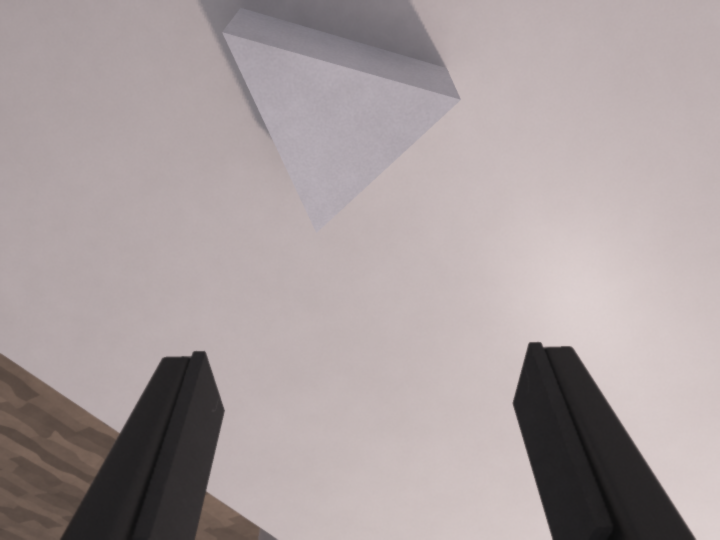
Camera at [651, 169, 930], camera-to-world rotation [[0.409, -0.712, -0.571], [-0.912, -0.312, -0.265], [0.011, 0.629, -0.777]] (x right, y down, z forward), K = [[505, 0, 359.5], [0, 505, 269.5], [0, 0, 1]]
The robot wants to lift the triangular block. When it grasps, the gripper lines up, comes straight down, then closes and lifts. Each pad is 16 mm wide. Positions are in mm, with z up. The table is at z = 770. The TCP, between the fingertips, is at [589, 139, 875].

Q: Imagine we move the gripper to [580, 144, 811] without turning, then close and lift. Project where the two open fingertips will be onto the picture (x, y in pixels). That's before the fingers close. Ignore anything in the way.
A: [242, 212] and [429, 206]

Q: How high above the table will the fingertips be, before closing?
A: 41 mm

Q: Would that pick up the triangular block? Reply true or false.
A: false

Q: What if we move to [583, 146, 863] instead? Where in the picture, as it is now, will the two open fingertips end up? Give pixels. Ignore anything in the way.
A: [190, 342] and [459, 335]

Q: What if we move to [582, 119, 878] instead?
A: [311, 443] and [593, 436]

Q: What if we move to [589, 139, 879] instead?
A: [211, 400] and [525, 392]
